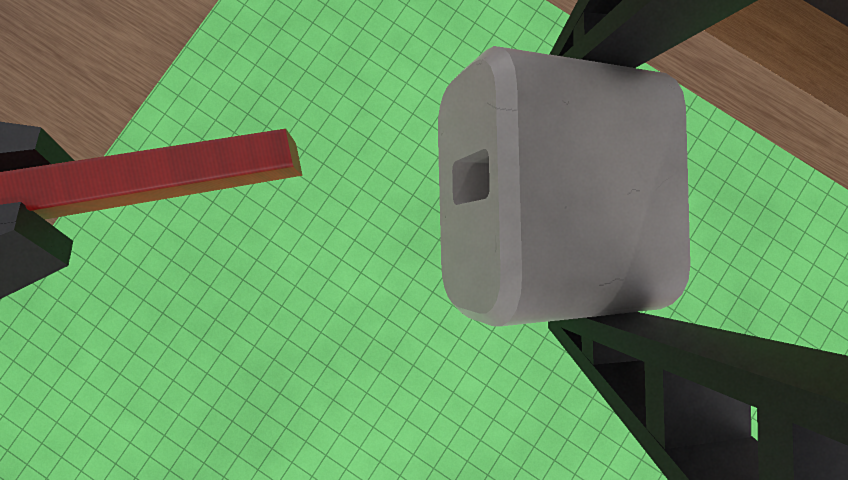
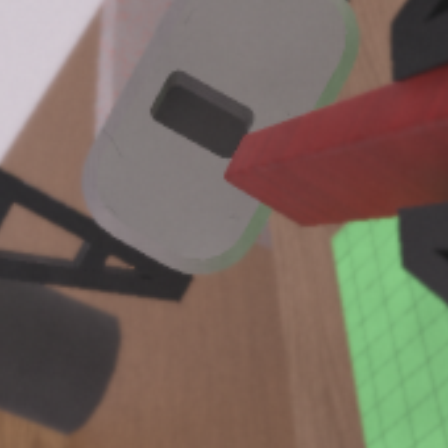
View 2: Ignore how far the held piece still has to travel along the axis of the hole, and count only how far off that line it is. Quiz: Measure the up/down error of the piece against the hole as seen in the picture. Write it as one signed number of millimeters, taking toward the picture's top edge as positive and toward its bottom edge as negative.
-10 mm

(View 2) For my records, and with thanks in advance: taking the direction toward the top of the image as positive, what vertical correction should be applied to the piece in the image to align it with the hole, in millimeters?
+10 mm

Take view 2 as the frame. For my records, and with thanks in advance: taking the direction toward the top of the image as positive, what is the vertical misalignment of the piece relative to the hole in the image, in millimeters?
-10 mm

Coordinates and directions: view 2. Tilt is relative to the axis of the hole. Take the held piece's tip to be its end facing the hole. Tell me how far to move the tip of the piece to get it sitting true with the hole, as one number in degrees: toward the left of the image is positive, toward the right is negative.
-15.6°

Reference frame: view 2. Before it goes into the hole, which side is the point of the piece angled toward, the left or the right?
It's angled toward the left.

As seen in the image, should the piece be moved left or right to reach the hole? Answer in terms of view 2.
Left

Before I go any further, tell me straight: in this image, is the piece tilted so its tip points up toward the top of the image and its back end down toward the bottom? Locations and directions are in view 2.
No
